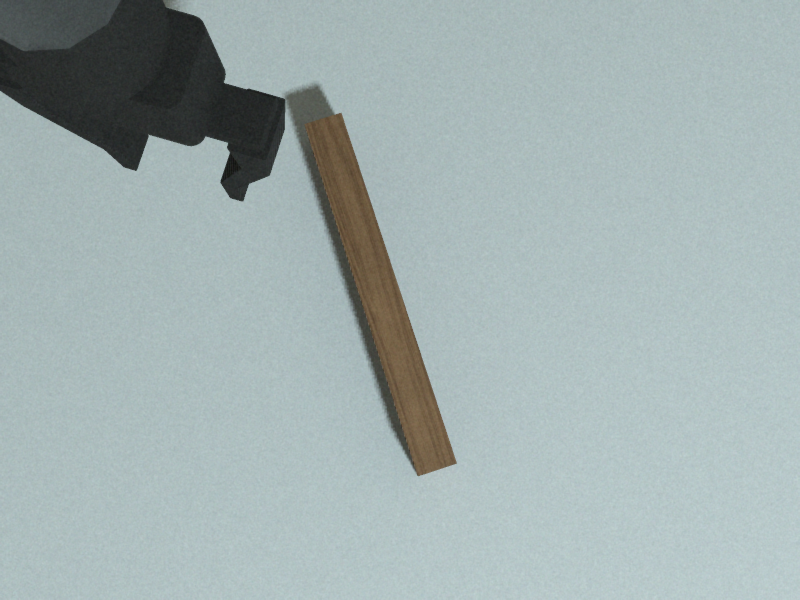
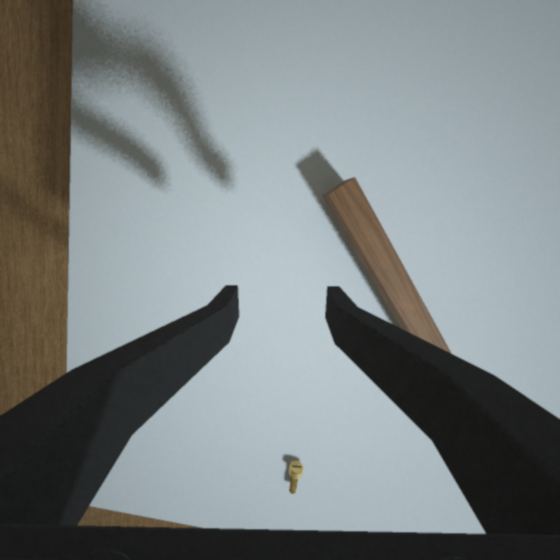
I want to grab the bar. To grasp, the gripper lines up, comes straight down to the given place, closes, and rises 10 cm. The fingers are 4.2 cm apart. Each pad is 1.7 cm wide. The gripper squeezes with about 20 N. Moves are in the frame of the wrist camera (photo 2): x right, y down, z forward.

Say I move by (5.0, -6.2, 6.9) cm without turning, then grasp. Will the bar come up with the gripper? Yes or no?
Yes

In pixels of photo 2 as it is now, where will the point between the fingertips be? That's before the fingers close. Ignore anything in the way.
(347, 211)
